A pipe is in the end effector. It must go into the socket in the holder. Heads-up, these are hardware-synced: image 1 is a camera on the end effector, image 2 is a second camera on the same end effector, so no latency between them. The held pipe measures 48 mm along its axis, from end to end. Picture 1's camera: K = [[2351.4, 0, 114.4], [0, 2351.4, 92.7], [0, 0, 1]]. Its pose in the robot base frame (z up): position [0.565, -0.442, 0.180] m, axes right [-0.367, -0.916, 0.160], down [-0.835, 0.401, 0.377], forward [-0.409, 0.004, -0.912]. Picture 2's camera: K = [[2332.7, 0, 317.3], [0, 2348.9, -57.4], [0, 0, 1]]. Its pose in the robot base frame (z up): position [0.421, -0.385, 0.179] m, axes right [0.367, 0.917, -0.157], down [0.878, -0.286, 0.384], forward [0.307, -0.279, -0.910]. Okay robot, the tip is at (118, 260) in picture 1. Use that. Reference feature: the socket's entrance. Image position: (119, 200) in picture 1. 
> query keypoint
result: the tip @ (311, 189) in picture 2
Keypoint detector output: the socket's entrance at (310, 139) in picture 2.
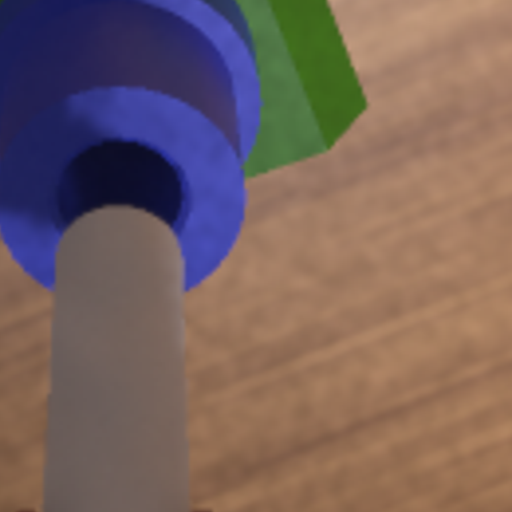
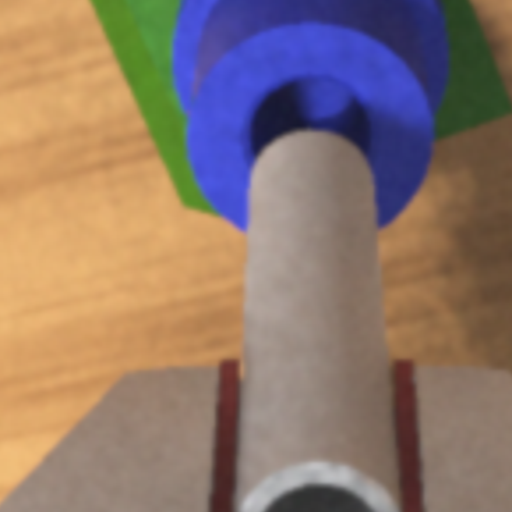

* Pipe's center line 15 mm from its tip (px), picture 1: (117, 386)
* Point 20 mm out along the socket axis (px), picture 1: (120, 345)
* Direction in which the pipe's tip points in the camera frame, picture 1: [0.01, -0.49, 0.87]
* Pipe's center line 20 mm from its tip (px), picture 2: (314, 309)
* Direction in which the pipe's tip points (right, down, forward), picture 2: [-0.01, -0.28, 0.96]
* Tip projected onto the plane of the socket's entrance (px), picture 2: (311, 139)
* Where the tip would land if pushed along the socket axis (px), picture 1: (118, 200)

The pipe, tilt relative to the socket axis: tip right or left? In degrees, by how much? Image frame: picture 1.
1 degree right

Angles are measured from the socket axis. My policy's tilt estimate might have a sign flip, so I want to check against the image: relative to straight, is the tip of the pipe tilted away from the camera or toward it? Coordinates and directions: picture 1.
The tip is tilted toward the camera.
